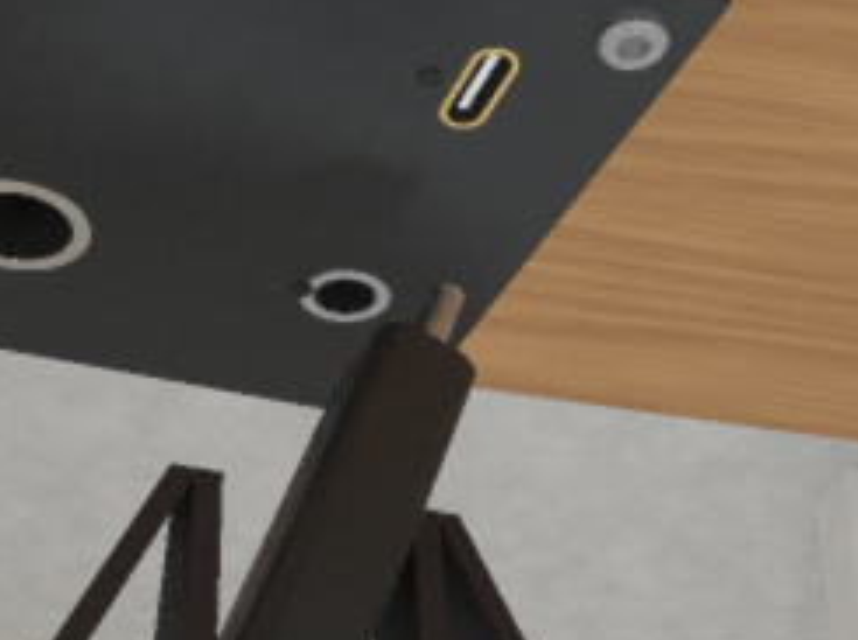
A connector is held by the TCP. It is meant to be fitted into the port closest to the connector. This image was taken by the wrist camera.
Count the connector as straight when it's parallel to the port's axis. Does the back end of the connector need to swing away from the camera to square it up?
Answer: Yes
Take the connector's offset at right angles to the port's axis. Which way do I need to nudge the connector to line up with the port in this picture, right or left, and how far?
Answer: Right, 4.2 mm
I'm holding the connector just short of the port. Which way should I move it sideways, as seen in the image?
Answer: Right.
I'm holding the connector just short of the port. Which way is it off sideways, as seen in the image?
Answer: Left.
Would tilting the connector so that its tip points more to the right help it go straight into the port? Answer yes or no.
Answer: no
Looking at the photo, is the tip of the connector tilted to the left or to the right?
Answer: To the right.
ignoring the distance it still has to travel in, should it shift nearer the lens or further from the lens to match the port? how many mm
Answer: nearer the lens, 9.1 mm
